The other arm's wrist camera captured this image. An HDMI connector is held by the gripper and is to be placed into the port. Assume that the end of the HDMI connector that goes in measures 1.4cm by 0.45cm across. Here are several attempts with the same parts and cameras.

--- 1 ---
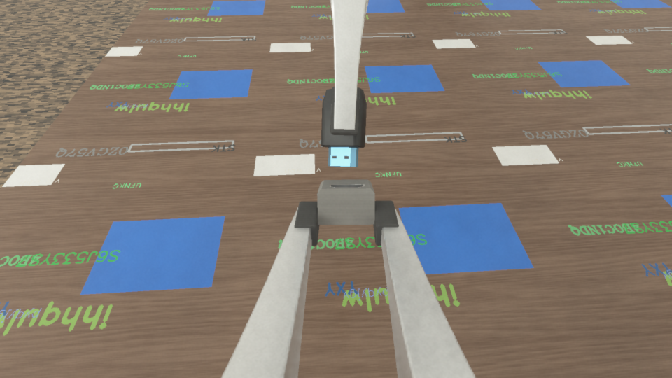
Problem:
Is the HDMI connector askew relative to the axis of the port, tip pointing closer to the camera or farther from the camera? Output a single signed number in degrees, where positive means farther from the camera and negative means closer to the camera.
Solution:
-10
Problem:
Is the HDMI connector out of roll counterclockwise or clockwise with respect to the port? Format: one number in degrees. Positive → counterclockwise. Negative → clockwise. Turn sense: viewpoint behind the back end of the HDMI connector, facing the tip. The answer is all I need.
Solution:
-23
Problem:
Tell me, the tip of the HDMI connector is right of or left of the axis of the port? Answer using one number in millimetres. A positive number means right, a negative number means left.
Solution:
-2.2
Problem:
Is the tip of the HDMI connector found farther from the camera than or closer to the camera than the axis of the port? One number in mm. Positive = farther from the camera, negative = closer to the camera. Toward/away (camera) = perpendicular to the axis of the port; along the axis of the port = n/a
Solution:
+6.1
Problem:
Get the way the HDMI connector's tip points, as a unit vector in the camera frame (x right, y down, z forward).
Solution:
[-0.04, 1.00, 0.07]

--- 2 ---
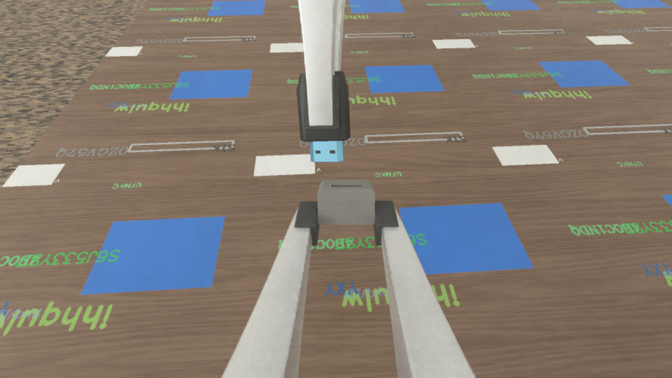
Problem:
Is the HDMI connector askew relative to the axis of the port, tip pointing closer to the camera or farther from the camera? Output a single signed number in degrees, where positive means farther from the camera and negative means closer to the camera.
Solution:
+3
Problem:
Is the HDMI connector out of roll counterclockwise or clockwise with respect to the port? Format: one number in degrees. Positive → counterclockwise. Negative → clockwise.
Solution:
-11
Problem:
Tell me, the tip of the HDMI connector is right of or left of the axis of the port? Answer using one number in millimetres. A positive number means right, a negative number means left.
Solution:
-8.6
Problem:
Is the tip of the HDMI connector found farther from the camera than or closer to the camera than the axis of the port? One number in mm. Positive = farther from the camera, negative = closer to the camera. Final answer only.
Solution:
-9.1
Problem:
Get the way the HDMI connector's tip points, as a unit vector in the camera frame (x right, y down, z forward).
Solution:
[0.05, 0.96, 0.27]

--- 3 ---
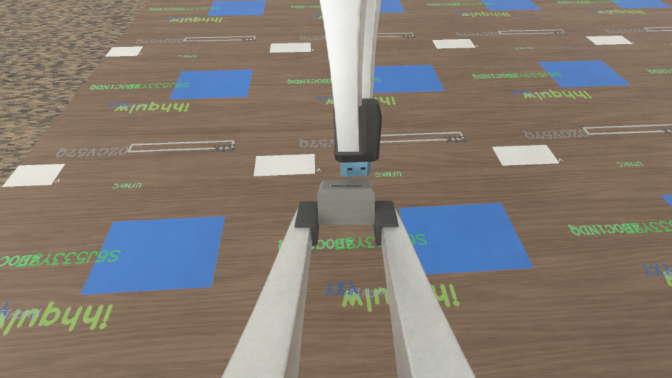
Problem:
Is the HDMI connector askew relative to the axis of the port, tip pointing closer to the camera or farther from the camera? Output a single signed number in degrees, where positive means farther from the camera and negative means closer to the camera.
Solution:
+18
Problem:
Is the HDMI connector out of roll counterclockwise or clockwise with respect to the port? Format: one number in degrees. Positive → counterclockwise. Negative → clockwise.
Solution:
+7
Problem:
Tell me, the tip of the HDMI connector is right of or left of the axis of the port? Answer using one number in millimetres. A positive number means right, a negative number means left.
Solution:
+3.9
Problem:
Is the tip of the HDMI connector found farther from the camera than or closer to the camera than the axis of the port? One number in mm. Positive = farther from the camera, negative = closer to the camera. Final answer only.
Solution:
+8.2
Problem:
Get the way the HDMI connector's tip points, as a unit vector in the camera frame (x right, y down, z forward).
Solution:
[-0.01, 0.85, 0.52]

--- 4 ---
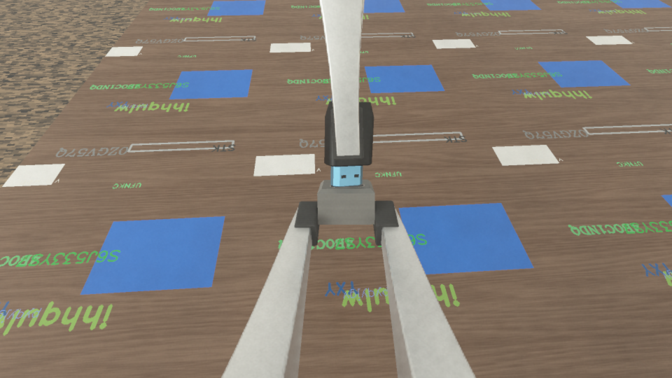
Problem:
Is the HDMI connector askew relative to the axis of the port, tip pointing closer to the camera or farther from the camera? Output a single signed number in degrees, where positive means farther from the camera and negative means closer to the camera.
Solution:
-1
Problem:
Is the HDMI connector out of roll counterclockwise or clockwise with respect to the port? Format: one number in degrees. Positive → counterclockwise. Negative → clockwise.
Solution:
+26
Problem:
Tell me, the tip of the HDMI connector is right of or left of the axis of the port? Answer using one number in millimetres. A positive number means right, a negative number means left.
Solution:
+0.1
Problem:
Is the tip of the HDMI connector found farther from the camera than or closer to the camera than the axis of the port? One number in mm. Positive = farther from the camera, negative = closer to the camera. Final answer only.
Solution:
-6.4
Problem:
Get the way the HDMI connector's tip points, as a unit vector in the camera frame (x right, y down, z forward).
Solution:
[-0.02, 0.98, 0.22]

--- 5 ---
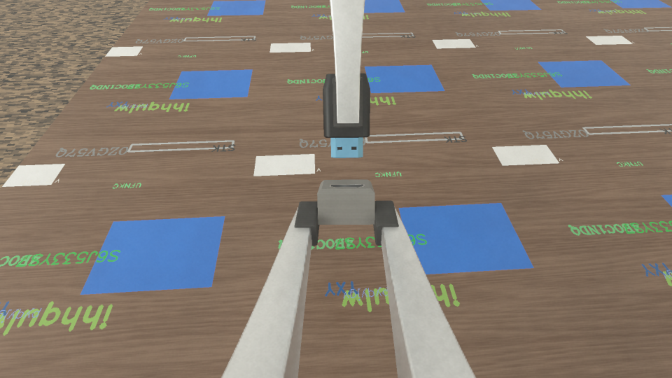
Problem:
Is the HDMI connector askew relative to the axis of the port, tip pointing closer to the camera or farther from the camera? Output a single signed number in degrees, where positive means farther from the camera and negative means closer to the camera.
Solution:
0
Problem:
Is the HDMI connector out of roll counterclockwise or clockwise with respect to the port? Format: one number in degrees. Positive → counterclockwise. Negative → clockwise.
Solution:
0
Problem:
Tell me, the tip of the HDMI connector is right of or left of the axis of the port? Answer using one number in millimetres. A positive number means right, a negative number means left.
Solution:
0.0
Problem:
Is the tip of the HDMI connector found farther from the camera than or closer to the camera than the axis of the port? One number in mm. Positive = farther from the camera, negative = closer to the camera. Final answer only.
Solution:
0.0
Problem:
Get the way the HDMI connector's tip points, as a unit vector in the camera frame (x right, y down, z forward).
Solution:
[0.02, 0.97, 0.23]

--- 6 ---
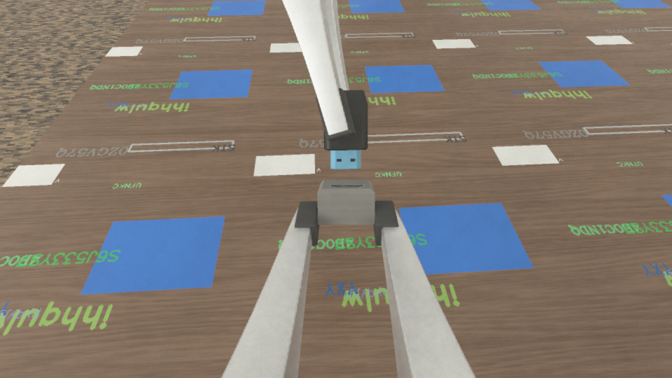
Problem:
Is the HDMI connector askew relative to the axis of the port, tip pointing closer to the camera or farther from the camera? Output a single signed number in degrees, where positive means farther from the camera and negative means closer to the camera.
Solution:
-3
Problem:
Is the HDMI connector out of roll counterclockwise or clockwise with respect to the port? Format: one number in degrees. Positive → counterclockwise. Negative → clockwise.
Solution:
+2
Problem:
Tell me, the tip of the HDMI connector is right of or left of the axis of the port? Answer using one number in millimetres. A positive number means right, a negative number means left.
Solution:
-0.5
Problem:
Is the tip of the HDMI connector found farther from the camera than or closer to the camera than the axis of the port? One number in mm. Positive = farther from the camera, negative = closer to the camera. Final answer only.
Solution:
+6.3
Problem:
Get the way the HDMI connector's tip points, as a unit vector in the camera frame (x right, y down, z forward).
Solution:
[0.01, 0.98, 0.18]

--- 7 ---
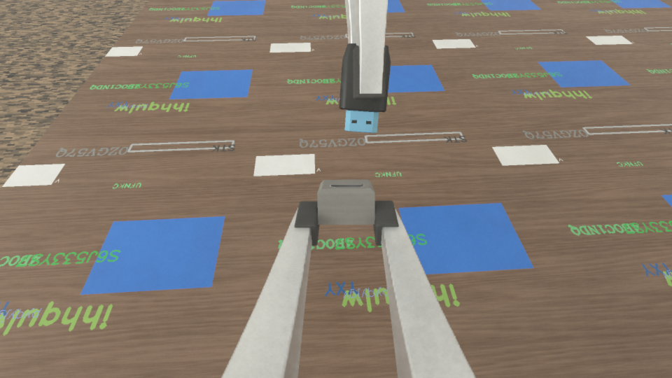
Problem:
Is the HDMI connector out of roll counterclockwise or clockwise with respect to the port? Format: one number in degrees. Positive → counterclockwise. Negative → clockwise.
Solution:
-4
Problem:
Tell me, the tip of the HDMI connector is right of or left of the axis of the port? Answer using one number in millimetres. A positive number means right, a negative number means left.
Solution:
+6.1
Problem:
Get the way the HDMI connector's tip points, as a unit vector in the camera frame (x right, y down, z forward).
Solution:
[-0.07, 0.97, 0.23]
